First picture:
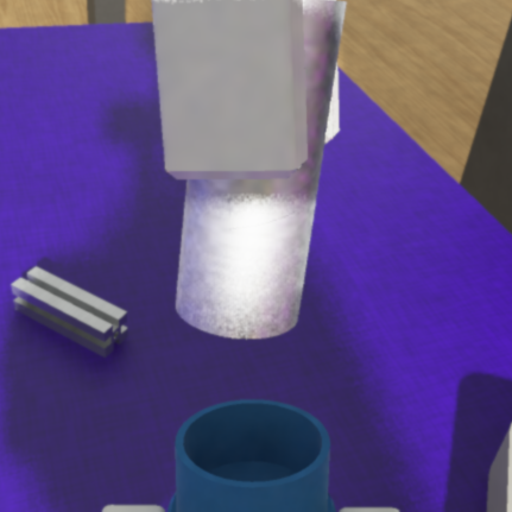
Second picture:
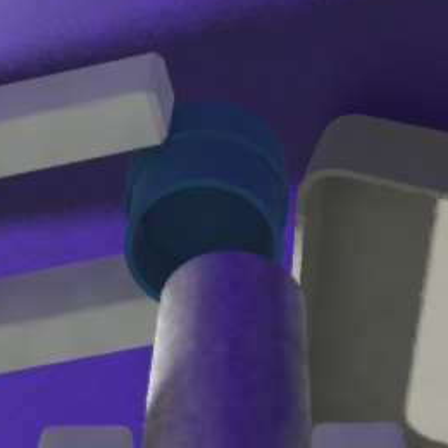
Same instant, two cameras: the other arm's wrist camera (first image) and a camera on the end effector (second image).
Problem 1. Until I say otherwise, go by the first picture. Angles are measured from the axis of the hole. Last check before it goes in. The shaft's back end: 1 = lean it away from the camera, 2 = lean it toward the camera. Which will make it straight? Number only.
1

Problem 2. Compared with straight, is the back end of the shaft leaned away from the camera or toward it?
Toward the camera

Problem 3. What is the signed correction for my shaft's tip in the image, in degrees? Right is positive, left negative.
6°

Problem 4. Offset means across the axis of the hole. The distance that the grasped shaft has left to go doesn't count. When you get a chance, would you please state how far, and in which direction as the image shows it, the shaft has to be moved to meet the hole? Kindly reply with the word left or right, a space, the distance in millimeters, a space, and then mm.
right 2.6 mm

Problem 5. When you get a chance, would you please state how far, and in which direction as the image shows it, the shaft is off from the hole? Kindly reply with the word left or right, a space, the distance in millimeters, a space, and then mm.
left 2.6 mm

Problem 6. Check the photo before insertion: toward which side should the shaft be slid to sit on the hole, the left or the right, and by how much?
The right, 2.6 mm

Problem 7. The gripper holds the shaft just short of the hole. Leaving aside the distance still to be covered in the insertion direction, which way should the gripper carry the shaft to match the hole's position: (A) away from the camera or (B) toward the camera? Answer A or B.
B

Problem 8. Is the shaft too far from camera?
Yes
